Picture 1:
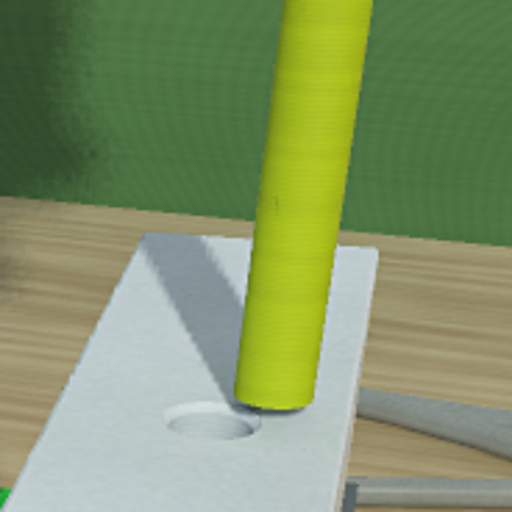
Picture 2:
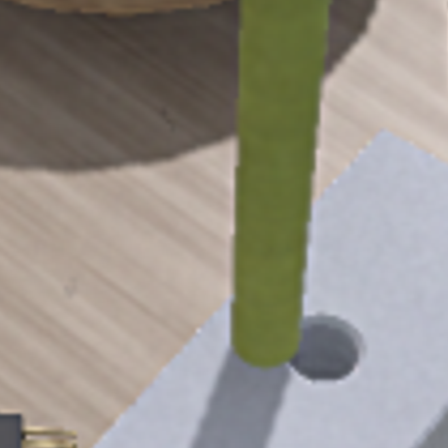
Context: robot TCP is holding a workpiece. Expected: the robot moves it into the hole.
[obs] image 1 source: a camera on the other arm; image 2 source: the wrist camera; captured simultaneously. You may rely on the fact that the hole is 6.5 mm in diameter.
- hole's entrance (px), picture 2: [323, 348]
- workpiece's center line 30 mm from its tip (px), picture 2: [280, 89]
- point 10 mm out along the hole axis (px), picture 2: [336, 273]
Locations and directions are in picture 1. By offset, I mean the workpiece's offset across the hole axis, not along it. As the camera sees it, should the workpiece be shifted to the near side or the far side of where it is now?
the near side
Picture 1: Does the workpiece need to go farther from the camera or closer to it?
Closer to the camera, by 3 mm.
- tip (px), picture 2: [265, 339]
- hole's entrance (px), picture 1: [211, 420]
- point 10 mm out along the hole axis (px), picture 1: [223, 296]
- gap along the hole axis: 1 mm
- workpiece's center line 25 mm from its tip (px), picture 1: [319, 63]
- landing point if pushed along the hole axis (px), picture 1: [271, 410]
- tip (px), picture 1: [273, 395]
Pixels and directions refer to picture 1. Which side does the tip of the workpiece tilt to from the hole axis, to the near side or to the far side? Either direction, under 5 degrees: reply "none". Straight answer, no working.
none
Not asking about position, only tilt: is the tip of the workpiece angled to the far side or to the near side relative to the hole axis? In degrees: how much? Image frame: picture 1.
near side, 3 degrees
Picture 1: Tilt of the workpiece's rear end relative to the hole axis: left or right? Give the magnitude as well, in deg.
right, 1 degree
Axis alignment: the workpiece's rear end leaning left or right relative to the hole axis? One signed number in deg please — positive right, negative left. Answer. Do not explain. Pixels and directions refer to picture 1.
1
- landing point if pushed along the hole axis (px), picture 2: [263, 348]
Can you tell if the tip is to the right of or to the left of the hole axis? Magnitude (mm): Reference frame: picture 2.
left, 5 mm
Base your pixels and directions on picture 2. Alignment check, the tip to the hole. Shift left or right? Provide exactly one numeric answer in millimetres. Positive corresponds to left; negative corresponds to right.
-5
